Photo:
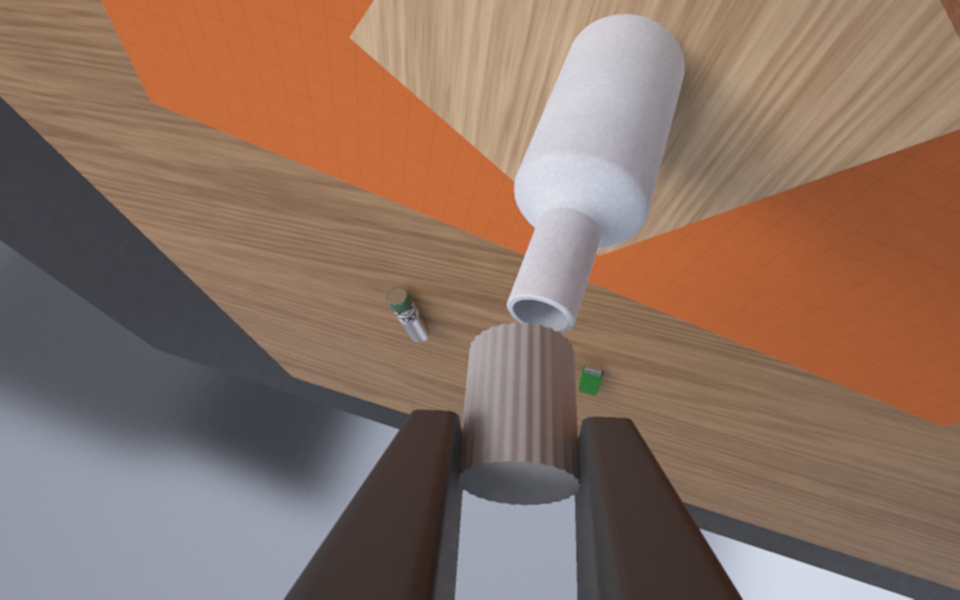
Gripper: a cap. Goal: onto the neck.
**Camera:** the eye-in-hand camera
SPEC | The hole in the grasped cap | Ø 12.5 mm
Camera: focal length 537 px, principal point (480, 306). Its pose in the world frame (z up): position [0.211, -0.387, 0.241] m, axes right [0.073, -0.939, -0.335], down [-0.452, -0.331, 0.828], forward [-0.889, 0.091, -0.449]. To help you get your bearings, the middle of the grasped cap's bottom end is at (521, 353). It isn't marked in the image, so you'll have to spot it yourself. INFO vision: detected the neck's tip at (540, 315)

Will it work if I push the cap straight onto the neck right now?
Not yet. Tilt the cap's tail end 15 degrees to the left and 11 degrees away from the viewer, pivoting on its leading end. Shift the cap 0.9 mm to the right and 3.2 mm toward the viewer. Then guide it straight on.
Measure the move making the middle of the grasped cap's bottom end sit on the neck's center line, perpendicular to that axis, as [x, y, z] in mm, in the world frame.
[3.2, -0.8, 0.0]
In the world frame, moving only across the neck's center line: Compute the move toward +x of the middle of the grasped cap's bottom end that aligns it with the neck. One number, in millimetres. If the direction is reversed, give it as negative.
3.2
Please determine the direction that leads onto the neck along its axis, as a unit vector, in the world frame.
[0.00, 0.00, -1.00]
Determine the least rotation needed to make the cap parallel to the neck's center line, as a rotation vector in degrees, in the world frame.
[-15, -11, 0]
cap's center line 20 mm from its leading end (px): (518, 466)
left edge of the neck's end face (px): (506, 304)
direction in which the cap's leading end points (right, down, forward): [0.07, -0.79, 0.62]
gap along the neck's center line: 6.3 mm
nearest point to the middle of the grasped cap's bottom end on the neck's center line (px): (529, 347)
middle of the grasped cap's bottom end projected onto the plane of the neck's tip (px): (532, 322)
